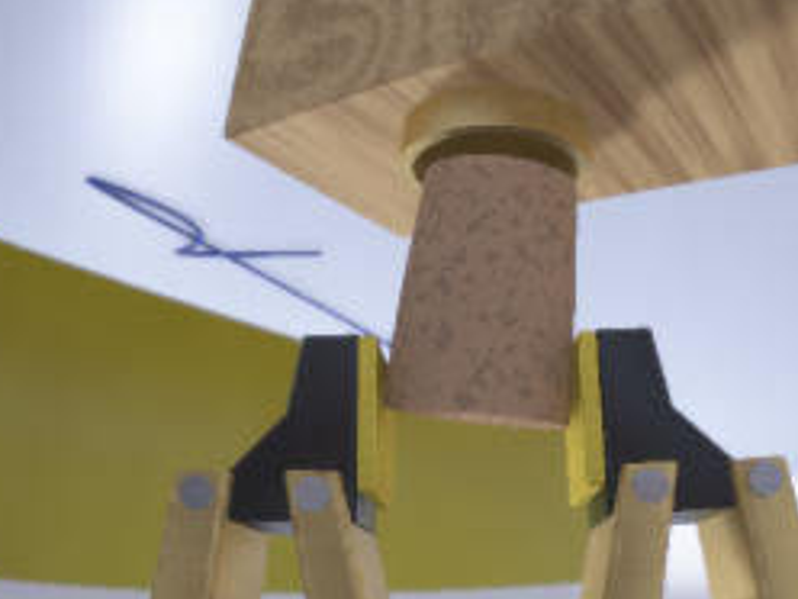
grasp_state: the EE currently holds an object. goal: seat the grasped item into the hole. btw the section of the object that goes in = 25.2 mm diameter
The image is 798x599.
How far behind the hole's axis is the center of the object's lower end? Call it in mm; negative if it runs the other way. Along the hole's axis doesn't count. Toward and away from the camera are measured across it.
-2.8
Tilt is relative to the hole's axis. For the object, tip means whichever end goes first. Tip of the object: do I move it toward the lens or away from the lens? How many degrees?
Away from the lens, 6°
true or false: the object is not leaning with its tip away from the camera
true
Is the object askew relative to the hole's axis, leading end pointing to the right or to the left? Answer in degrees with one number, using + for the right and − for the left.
5
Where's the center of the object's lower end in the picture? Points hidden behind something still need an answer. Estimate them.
x=501, y=183
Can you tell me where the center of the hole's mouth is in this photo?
x=495, y=172
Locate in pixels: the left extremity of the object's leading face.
x=425, y=175
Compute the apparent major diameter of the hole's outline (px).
167
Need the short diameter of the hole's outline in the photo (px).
73
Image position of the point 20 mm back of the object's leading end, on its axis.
x=486, y=315
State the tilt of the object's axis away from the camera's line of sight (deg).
71
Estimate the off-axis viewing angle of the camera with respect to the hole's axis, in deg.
64
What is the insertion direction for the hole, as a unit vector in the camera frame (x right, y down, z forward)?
[0.02, -0.95, 0.30]
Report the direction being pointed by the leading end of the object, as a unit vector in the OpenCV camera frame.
[0.10, -0.97, 0.20]
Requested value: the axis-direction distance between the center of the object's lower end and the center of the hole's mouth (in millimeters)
3.1
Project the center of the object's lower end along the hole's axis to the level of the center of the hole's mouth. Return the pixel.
x=502, y=164
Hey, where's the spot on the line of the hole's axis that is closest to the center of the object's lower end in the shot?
x=495, y=191
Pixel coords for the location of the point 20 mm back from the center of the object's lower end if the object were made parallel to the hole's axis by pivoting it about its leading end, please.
x=497, y=312
